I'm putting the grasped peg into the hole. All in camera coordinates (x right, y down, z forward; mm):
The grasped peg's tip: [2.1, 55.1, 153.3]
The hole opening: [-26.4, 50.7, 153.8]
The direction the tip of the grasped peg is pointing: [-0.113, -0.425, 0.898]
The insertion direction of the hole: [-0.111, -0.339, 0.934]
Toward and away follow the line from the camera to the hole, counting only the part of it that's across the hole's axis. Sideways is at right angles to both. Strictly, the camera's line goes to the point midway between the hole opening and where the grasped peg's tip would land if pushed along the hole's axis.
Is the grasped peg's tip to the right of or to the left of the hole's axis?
Right
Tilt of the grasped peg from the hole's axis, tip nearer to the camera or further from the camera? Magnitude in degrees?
5° nearer
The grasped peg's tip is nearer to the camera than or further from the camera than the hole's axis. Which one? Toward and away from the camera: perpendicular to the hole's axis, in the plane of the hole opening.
Further
